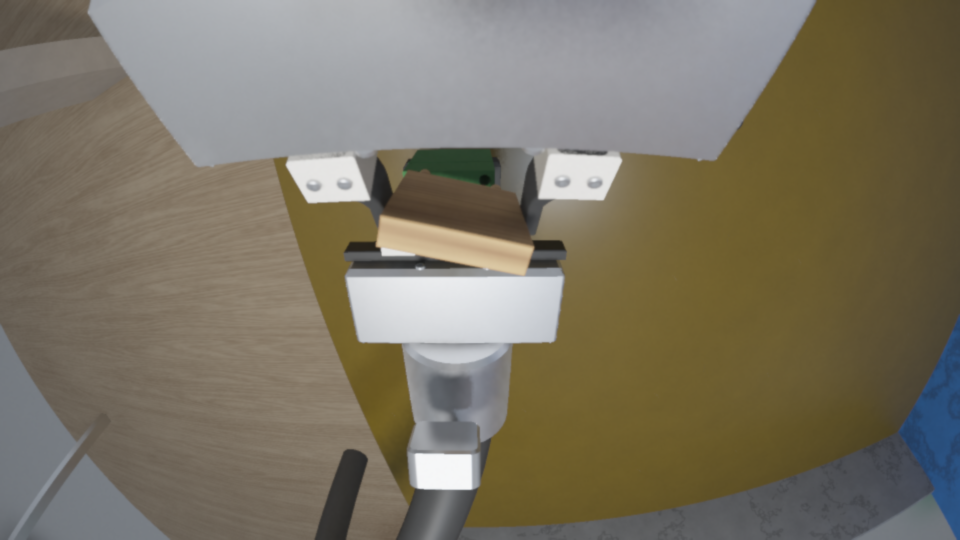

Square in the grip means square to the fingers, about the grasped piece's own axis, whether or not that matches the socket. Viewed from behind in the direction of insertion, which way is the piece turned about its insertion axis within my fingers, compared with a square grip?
Clockwise
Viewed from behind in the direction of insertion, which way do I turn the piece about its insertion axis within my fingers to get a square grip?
Anticlockwise
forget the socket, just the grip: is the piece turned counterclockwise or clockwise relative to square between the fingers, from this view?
clockwise
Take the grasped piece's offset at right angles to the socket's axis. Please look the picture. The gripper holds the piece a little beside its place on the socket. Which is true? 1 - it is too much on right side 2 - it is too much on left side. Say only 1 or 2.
1
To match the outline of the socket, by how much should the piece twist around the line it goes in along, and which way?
Anticlockwise, 13°.
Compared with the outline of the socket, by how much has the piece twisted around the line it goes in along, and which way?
Clockwise, 13°.
